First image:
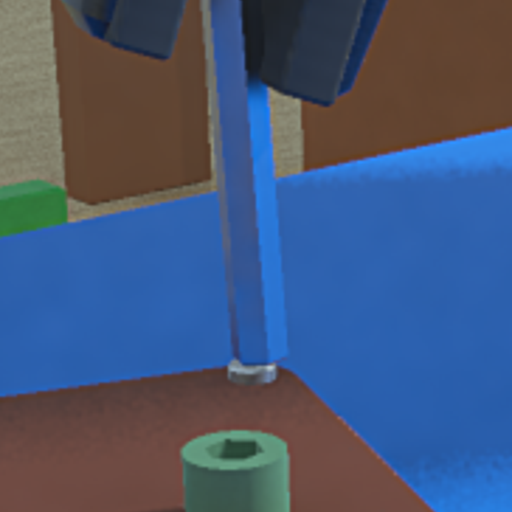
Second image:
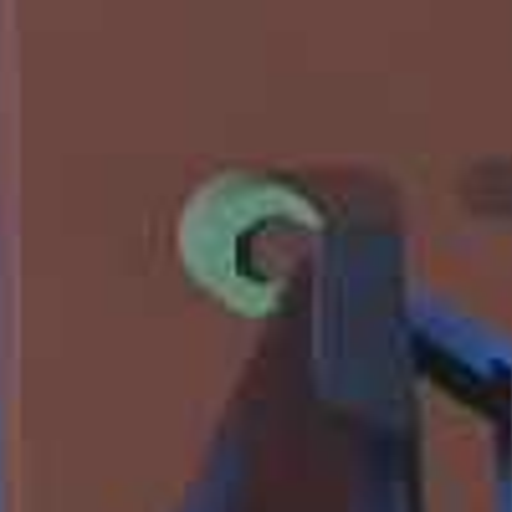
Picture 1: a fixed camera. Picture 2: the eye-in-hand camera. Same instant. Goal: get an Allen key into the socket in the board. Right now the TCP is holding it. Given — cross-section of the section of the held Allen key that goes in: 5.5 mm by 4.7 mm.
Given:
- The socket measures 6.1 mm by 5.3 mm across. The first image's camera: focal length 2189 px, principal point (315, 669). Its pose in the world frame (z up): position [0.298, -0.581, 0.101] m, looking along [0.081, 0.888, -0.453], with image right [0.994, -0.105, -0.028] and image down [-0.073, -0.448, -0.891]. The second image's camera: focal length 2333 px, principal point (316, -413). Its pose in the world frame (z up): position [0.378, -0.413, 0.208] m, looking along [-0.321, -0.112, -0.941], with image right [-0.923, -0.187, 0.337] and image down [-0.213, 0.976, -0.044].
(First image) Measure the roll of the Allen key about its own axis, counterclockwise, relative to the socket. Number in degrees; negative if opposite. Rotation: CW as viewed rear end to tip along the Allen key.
+1
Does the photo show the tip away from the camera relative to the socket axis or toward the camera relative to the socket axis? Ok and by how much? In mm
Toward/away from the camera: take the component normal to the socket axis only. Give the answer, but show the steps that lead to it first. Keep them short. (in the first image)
The first image: tip at (260, 358), socket at (234, 449)
The second image: tip at (279, 245), socket at (266, 251)
Let g be the gap along the axis, d the offset away from the first image's camera, and s the offset to the right in the first image
s ≈ 2.9 mm
In the first image it looks 8.5 mm out along the axis: 0.93 g + 0.36 d = 8.5
In the second image it looks -1.0 mm across the axis (down is positive): 0.93 d + 0.37 s = -1.0
Solving: g = 10.0 mm, d = -2.2 mm
Answer: Toward, 2.2 mm
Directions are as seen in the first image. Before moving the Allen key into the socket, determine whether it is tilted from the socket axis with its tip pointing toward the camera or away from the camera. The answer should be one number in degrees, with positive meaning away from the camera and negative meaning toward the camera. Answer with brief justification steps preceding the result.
Tip at (260, 358)
30 mm back along its center line: (234, 38)
If it were straight, that would be at (247, 36)
The difference has a component of 0.7 px toward the camera
At about 2.18 px/mm, that's 0.7 / 2.18 = 0.3 mm
Its rear end leans asin(0.3 / 30) = 1° that way, so its tip points away from the camera
Answer: +1
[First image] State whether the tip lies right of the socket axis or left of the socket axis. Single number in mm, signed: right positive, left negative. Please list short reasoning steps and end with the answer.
Tip at (260, 358), socket at (234, 449)
Gap along the axis ≈ 10.0 mm
Pushed straight in, it lands at (264, 456)
Its miss has a component of 29.8 px right
Scale that way ≈ 10.23 px/mm
Offset = 29.8 / 10.23 = 2.9 mm
Answer: +2.9
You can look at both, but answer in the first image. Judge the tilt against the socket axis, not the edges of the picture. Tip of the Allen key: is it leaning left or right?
Right.
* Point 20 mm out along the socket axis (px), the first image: (224, 250)
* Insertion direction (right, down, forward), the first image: [0.03, 0.89, 0.45]
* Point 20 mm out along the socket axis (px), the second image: (351, 312)
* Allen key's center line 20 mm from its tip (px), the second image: (382, 307)
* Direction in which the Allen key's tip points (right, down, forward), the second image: [-0.37, 0.04, 0.93]
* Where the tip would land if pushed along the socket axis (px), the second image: (240, 218)
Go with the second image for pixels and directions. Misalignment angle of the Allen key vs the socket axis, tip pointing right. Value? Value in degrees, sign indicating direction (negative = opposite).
-2
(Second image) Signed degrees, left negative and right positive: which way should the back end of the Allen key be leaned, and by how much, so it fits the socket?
-2°
